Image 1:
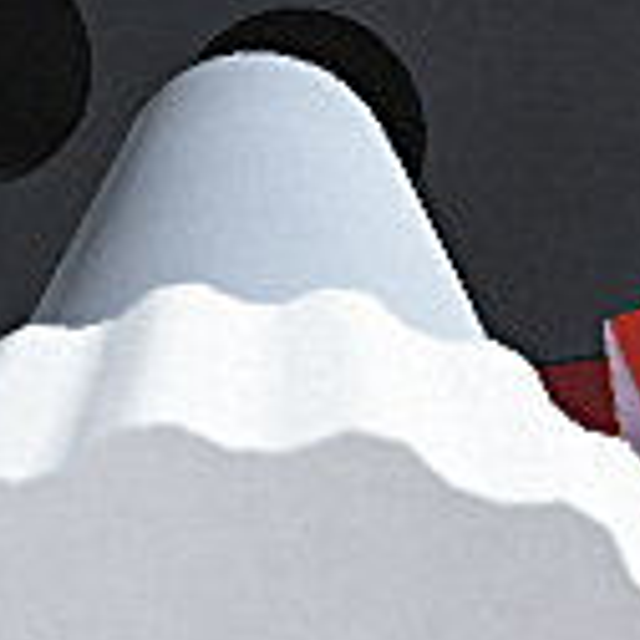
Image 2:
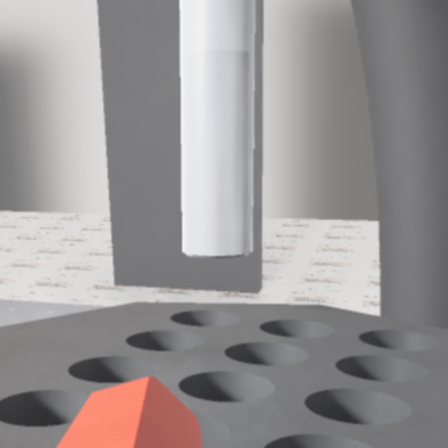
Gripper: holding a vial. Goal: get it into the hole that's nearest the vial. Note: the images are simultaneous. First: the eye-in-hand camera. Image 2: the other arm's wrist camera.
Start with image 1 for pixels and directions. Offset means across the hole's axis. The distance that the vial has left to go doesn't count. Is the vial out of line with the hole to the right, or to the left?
left
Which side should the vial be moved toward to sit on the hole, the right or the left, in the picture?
right
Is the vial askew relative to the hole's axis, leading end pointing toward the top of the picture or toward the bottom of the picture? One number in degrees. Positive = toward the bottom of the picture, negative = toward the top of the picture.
0
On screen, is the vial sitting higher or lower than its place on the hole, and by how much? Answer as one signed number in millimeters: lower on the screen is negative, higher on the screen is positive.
-2.3 mm
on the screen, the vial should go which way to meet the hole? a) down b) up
b
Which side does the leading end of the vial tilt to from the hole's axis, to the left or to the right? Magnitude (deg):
left, 1°
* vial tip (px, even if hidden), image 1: (257, 193)
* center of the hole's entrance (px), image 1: (299, 135)
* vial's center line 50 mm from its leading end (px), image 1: (256, 336)
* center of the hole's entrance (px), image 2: (204, 318)
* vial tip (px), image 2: (217, 253)
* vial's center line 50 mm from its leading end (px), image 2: (217, 101)
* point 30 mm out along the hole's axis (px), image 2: (206, 232)
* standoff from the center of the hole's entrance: 22.5 mm
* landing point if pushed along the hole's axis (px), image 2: (216, 317)
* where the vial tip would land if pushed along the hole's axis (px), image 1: (262, 156)
